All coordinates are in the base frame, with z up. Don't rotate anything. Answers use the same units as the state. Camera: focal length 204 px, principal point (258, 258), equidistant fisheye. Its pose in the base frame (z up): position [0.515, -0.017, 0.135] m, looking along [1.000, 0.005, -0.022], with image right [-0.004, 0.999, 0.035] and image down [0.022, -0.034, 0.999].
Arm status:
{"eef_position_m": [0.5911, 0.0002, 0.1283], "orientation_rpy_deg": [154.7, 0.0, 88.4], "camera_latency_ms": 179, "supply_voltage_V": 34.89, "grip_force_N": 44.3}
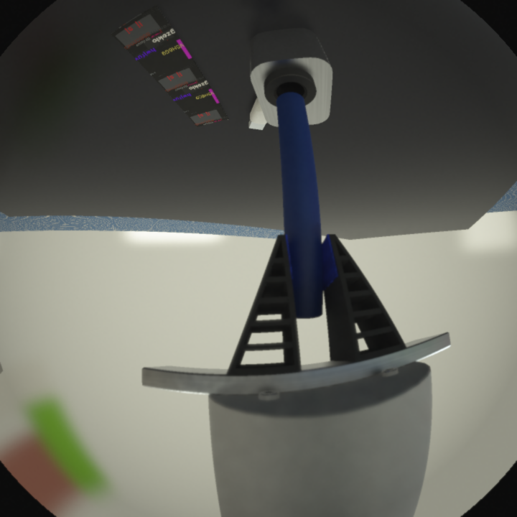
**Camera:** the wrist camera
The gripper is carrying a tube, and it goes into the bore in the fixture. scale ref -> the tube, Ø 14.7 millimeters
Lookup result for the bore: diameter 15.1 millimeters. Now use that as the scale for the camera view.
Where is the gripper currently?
[0.5911, 0.0002, 0.1283]

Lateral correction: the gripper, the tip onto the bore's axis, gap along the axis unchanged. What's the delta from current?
[-0.0009, 0.0008, 0.0000]
